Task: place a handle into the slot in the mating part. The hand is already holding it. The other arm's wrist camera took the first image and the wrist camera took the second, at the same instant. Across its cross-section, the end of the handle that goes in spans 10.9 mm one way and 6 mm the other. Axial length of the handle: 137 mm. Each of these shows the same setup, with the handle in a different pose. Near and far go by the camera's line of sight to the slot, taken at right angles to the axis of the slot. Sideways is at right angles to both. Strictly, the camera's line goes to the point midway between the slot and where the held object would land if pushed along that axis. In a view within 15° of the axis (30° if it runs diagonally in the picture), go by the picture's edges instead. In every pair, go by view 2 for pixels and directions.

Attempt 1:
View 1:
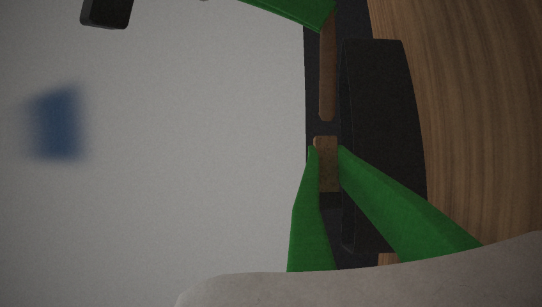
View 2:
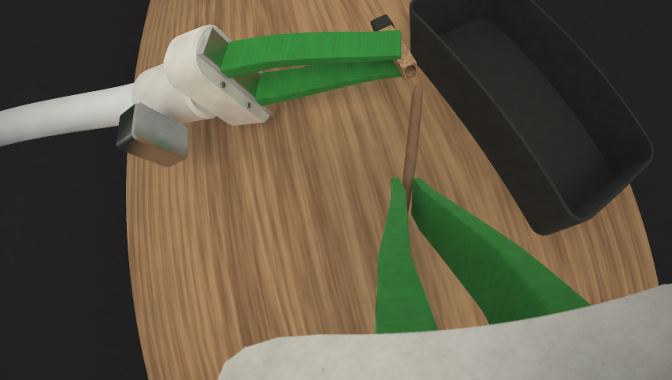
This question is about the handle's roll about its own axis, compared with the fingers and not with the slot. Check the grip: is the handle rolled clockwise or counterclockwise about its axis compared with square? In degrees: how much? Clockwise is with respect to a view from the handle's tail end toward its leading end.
1° counterclockwise
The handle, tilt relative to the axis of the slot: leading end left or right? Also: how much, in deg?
30° right
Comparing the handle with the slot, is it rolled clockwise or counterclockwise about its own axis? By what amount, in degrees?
17° clockwise
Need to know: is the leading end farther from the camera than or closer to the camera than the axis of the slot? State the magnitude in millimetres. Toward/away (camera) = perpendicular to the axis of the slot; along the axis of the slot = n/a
1.4 mm farther
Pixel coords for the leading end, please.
[417, 87]
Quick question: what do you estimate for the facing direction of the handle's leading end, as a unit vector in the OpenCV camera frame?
[0.17, -0.97, 0.19]
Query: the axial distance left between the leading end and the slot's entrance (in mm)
11.5

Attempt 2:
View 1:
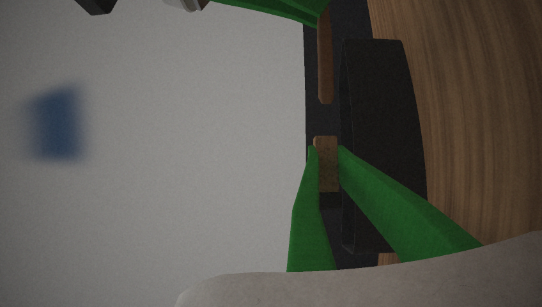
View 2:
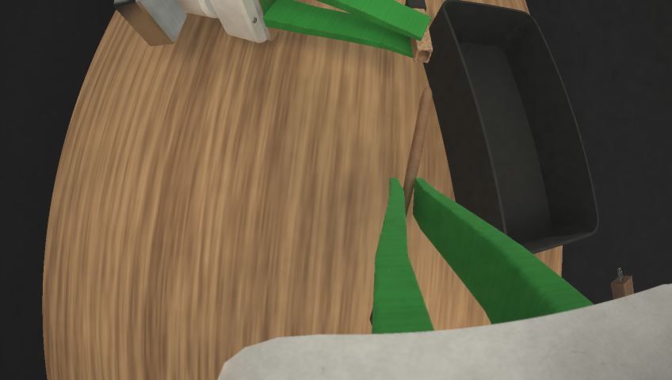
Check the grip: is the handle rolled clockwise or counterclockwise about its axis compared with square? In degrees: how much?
0°
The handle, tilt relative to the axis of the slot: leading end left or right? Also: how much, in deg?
15° right
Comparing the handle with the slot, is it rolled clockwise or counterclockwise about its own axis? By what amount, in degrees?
1° clockwise
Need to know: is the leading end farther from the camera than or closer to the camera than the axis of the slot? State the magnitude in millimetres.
2.3 mm farther
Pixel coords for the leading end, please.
[427, 89]
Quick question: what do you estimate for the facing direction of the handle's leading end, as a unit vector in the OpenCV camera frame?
[0.26, -0.95, 0.19]
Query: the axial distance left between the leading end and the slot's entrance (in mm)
23.7

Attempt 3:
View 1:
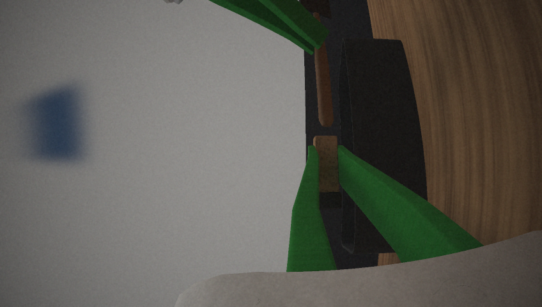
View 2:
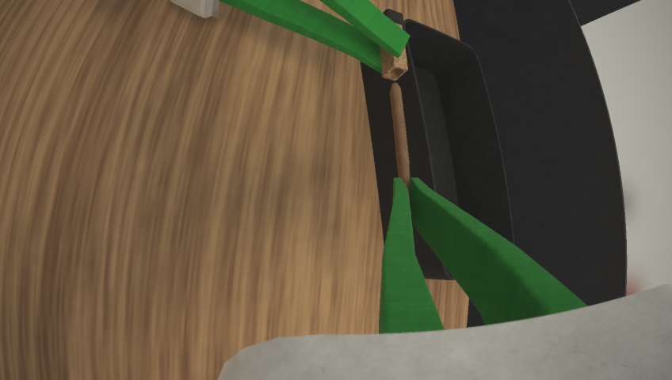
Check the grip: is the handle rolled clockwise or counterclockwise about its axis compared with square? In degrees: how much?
1° counterclockwise
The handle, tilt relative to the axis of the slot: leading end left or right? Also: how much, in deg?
2° left
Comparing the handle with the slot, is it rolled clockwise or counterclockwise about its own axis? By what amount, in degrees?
26° counterclockwise
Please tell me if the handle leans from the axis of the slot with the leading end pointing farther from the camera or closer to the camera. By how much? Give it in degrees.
1° closer
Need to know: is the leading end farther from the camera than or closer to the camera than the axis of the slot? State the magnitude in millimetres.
1.2 mm farther
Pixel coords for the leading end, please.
[394, 85]
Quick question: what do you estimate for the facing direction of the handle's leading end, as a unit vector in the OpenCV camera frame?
[-0.03, -0.98, 0.21]
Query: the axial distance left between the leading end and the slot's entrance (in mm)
7.7

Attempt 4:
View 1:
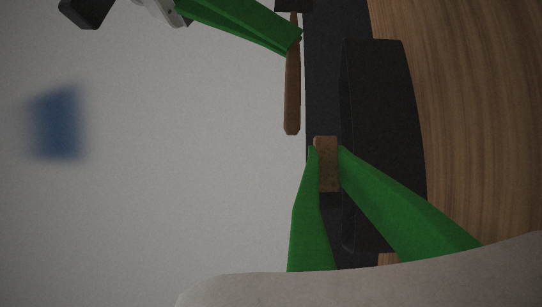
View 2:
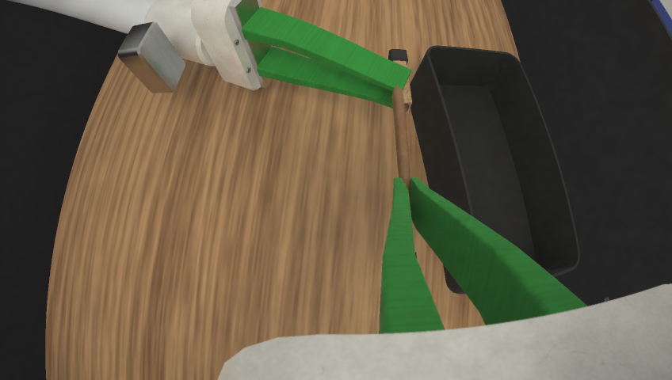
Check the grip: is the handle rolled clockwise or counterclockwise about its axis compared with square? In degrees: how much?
0°
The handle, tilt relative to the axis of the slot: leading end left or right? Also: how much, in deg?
0°
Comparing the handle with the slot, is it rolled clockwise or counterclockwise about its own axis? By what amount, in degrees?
0°
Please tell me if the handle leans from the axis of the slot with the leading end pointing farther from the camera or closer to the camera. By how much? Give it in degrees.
3° closer
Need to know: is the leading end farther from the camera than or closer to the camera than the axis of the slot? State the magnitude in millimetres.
23.4 mm closer
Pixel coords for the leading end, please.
[396, 88]
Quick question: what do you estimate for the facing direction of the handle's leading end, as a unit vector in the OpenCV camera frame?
[0.00, -0.97, 0.26]
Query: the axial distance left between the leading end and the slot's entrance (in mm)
0.3

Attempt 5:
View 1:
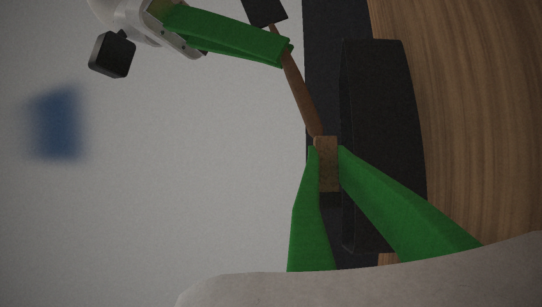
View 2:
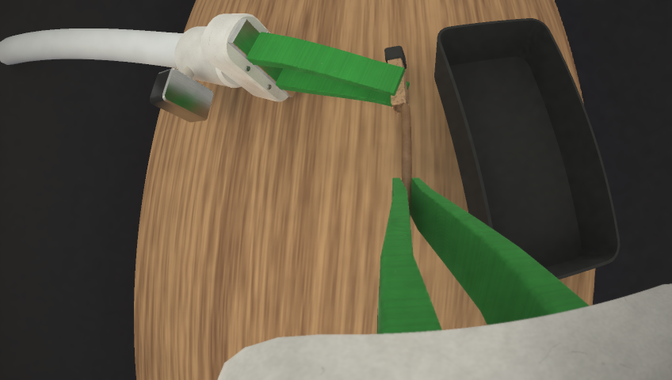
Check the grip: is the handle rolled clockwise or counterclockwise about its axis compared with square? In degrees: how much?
9° counterclockwise
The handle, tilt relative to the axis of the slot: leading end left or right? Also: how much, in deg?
3° right
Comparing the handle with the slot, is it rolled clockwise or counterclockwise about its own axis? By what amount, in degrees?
9° clockwise
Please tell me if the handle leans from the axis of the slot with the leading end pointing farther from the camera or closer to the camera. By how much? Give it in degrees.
19° farther
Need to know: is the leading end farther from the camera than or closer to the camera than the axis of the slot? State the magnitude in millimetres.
4.4 mm closer
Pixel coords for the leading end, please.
[405, 106]
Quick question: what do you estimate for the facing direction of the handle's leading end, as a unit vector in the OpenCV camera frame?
[0.12, -0.86, 0.50]
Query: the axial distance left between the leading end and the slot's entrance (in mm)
1.2
